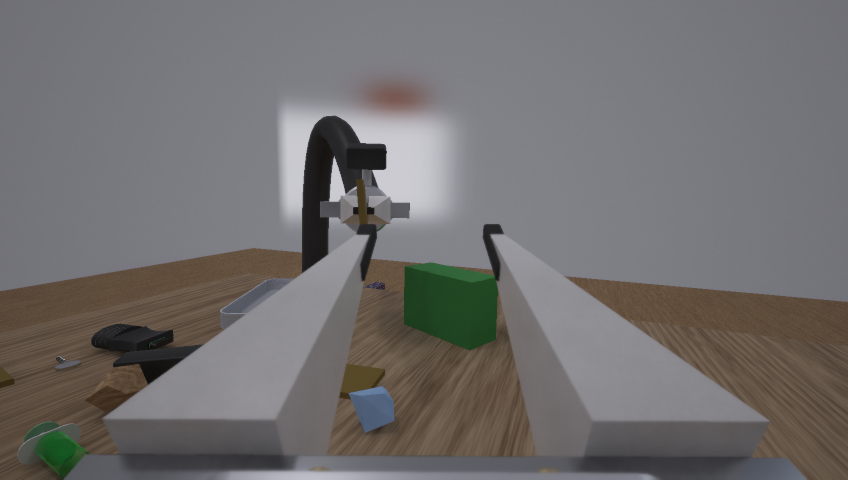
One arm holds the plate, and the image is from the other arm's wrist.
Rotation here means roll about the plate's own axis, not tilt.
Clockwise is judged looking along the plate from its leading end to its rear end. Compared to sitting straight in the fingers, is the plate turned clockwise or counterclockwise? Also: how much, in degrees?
counterclockwise, 5°
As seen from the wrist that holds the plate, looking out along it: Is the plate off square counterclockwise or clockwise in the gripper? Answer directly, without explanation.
clockwise
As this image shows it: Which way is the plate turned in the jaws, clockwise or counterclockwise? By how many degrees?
counterclockwise, 5°
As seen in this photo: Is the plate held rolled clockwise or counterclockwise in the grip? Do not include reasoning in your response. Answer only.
counterclockwise
